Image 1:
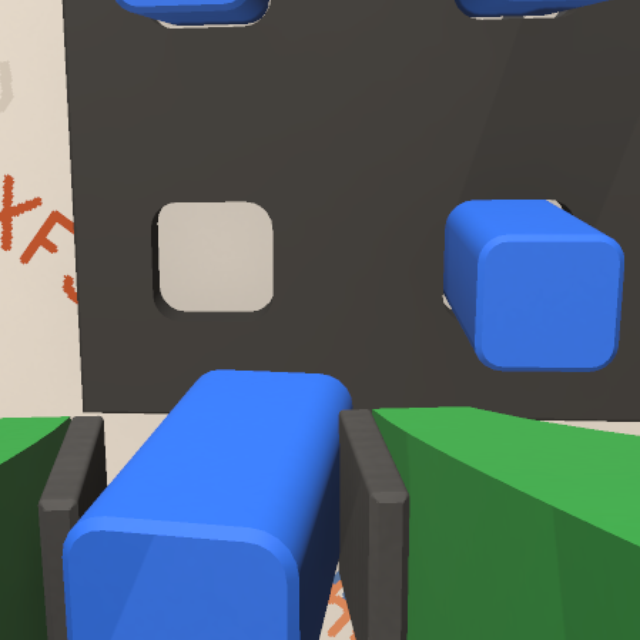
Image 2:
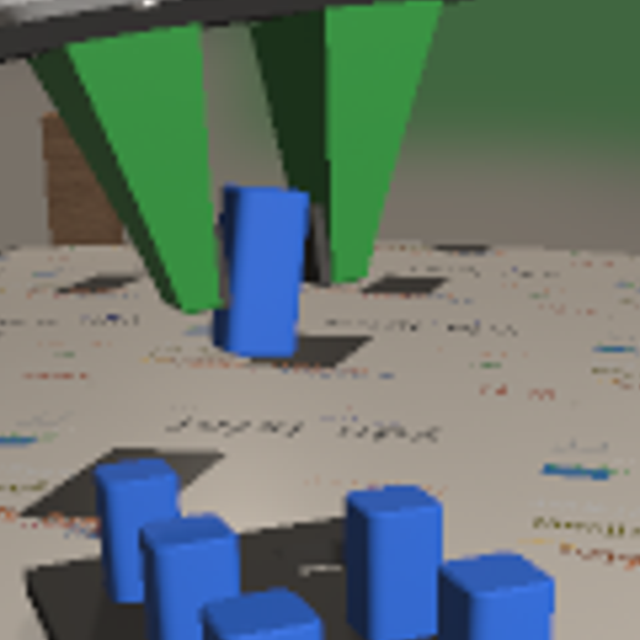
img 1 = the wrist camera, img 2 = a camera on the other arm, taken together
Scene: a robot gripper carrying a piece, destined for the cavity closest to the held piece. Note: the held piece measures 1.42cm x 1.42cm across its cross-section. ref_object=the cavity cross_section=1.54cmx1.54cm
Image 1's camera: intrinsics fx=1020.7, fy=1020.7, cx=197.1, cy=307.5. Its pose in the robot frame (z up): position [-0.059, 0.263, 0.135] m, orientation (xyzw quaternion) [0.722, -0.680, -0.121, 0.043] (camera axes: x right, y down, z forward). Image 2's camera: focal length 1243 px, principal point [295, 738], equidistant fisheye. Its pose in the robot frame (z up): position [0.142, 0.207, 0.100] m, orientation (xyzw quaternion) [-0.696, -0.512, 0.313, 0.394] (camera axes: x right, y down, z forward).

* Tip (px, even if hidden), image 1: [272, 447]
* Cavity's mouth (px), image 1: [211, 262]
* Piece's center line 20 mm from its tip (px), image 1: [222, 547]
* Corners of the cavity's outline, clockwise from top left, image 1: [149, 202], [272, 201], [273, 322], [153, 321]
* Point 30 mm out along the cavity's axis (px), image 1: [180, 318]
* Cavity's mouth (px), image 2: [318, 555]
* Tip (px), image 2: [251, 350]
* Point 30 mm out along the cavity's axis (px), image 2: [315, 412]
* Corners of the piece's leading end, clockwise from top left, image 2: [210, 344], [271, 345], [294, 357], [230, 356]
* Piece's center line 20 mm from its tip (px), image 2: [260, 249]
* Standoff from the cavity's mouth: 42 mm
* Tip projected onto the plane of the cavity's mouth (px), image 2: [260, 548]
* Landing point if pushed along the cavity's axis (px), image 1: [287, 329]

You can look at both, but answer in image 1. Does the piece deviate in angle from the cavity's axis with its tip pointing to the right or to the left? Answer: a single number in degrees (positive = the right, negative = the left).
+7

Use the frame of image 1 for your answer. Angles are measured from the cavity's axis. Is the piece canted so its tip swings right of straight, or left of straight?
Right

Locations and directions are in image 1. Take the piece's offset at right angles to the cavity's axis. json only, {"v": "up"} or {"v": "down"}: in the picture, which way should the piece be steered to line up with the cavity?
{"v": "up"}

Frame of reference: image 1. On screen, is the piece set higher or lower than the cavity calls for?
lower

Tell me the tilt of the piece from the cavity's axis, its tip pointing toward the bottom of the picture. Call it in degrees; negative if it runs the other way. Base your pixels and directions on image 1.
0

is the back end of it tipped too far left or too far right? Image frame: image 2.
right

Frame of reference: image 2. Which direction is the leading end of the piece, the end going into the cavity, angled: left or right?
left

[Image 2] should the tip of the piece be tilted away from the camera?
yes

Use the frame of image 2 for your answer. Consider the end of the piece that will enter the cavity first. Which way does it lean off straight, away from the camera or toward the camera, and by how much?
Toward the camera, 2°
